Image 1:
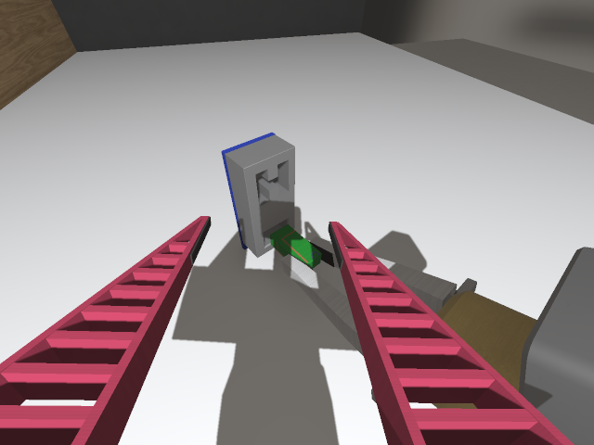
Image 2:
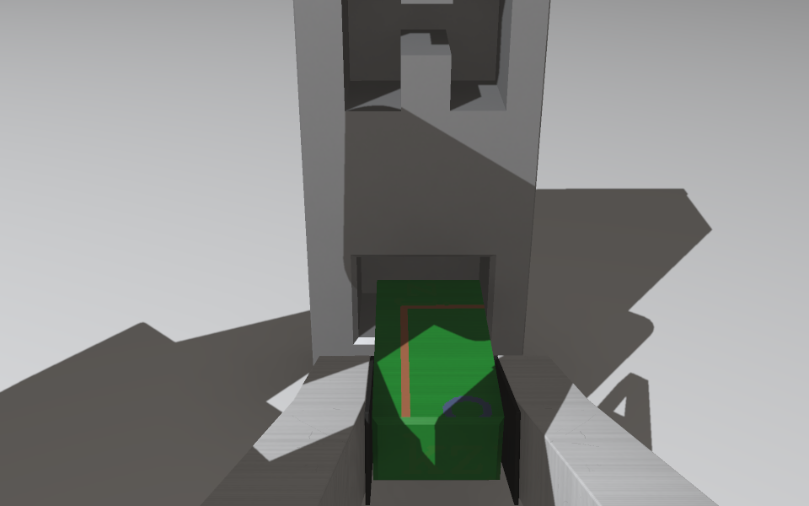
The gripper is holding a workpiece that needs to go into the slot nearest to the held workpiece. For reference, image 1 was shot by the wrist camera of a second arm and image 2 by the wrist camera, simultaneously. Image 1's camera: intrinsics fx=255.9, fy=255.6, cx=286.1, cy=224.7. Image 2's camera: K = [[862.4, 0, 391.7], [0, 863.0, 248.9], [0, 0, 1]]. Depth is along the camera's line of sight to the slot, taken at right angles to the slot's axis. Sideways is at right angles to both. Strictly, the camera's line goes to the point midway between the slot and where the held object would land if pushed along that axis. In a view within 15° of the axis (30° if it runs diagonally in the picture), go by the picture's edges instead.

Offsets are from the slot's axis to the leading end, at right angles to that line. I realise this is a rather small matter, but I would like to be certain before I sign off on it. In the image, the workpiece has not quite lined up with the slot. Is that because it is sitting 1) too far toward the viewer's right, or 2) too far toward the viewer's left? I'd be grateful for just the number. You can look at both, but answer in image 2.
1
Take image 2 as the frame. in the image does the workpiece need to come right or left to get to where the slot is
left
